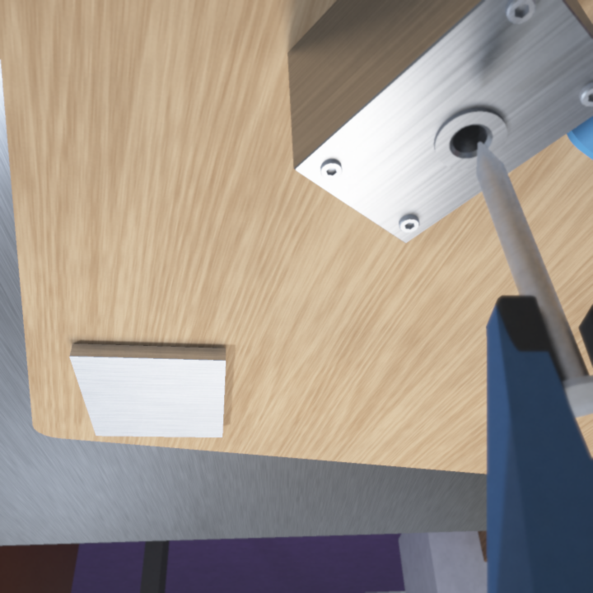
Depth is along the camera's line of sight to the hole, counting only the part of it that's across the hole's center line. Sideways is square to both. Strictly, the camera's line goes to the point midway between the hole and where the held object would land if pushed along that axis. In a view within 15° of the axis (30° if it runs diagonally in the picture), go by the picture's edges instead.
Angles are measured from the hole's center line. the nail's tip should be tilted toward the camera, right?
no

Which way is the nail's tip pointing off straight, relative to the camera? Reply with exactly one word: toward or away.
toward

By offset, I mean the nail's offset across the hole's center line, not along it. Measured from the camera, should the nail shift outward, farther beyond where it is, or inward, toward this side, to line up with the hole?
Outward

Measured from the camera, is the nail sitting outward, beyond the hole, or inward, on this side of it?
Inward
